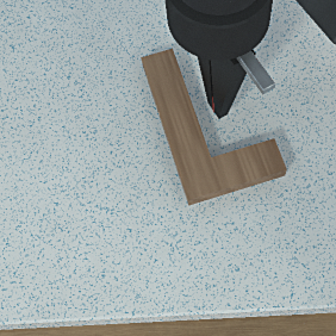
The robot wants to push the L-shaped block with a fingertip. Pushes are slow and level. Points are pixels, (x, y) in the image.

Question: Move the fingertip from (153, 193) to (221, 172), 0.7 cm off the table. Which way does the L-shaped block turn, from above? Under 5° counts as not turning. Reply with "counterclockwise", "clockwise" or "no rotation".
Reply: counterclockwise
